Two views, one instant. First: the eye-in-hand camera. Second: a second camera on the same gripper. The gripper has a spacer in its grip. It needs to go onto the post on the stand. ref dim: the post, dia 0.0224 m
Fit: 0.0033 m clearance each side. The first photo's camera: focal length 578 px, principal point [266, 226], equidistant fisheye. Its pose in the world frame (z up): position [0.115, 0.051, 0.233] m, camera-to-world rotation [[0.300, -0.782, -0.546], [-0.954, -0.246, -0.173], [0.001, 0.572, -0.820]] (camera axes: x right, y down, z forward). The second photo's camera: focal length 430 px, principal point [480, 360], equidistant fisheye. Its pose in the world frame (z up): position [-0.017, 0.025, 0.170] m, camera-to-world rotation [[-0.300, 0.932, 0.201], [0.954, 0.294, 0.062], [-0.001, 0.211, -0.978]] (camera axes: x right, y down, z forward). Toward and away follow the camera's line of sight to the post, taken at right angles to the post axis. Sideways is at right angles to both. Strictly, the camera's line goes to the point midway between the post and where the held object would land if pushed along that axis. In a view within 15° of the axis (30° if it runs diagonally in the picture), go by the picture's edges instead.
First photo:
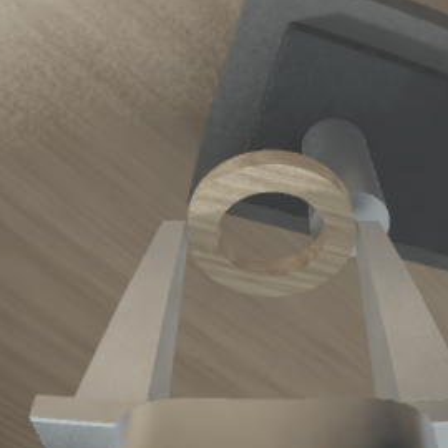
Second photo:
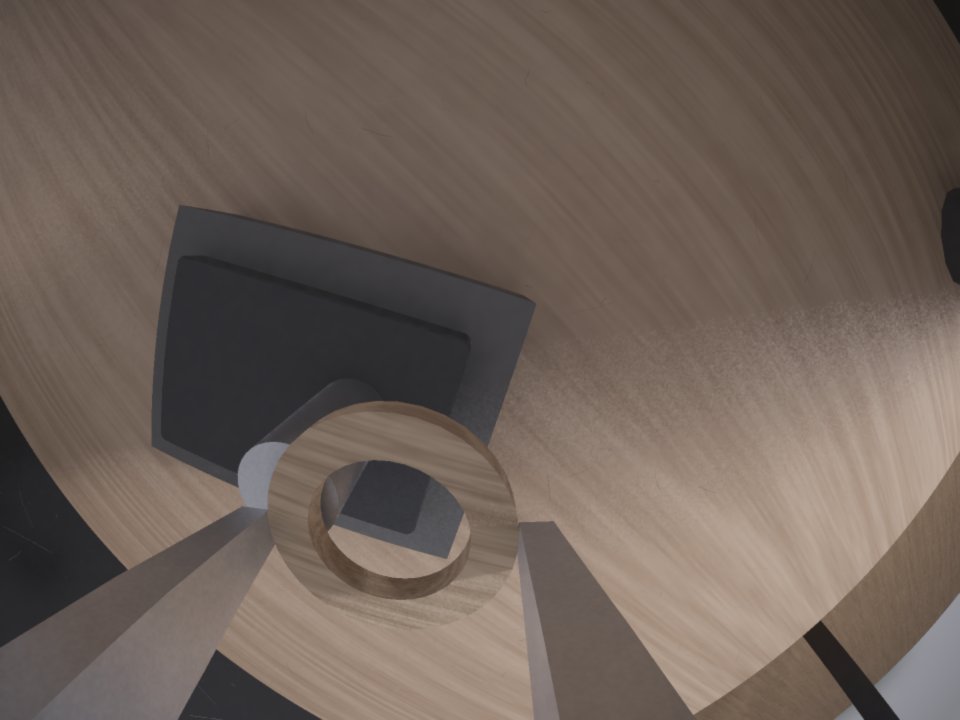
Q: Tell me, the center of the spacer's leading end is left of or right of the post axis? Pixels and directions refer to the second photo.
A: right
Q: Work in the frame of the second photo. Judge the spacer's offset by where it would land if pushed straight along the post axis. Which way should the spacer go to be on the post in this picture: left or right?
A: left
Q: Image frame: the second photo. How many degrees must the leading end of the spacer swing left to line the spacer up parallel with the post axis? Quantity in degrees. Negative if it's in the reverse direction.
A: 1.9
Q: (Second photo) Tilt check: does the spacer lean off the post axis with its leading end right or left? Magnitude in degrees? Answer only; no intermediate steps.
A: right, 1.9 deg
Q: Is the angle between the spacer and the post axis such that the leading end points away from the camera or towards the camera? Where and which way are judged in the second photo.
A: away
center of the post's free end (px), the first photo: [350, 225]
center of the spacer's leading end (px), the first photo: [271, 220]
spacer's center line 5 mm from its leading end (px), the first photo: [271, 232]
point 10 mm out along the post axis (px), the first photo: [354, 246]
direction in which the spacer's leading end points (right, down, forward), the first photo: [0.00, -0.62, 0.79]
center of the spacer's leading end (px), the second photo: [393, 517]
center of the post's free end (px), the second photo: [285, 493]
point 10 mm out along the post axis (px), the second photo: [264, 520]
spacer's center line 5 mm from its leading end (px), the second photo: [388, 531]
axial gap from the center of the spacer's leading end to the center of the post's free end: 1.5 mm
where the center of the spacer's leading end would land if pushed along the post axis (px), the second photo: [395, 513]
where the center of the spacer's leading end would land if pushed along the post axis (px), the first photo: [271, 217]
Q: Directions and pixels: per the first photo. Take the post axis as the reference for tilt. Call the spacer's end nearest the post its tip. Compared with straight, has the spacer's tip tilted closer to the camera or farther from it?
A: Closer to the camera.
